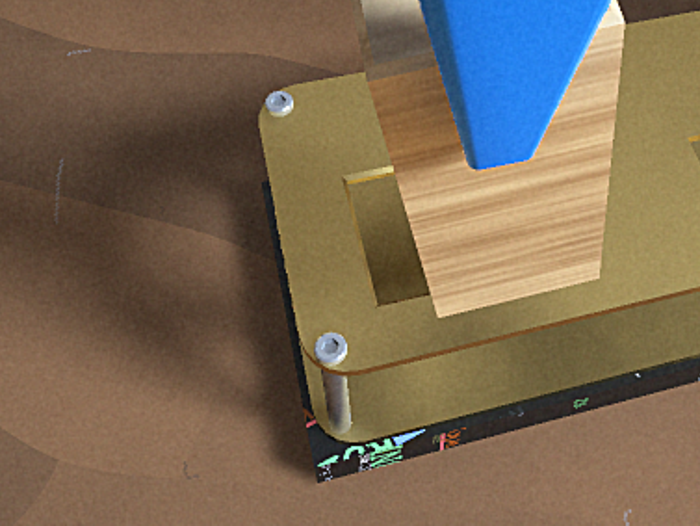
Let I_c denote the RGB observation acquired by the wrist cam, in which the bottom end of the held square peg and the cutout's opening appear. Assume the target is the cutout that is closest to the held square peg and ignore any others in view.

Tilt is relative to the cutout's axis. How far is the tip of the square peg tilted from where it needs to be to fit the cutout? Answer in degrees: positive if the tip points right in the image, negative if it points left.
+6.1°
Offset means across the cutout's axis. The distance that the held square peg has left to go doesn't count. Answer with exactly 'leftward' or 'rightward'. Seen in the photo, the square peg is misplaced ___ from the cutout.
rightward
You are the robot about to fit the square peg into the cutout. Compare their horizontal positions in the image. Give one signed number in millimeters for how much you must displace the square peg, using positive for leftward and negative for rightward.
+14 mm
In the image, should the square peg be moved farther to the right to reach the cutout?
No
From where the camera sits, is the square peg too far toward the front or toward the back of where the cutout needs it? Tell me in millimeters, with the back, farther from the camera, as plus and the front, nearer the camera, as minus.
-18 mm
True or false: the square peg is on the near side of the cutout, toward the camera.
True
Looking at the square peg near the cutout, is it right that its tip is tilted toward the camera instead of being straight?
No
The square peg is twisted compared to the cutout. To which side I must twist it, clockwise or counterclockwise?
Counterclockwise
